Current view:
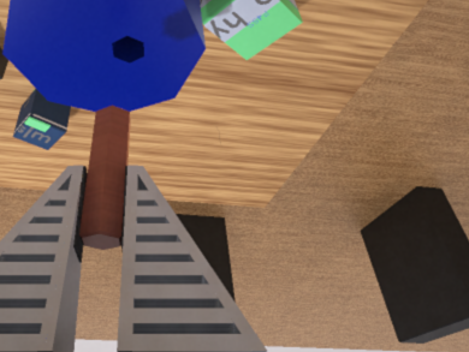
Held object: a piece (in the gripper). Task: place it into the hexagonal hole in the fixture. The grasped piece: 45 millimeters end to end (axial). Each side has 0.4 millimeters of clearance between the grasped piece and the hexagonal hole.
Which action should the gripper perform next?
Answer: Shift the piece 3.8 mm to the right and 4.1 mm toward the viewer. Then push it straight in.
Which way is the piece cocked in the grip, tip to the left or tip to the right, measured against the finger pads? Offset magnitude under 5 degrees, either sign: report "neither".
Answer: neither
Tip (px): [113, 115]
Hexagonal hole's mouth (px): [128, 49]
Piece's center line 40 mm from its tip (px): [103, 224]
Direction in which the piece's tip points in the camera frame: [0.02, -0.77, 0.63]
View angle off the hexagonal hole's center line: 41 degrees
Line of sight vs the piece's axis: 52 degrees
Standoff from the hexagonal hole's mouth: 30.5 mm
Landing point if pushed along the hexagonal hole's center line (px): [118, 57]
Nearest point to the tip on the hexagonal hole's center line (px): [125, 109]
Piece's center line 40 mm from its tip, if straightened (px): [105, 223]
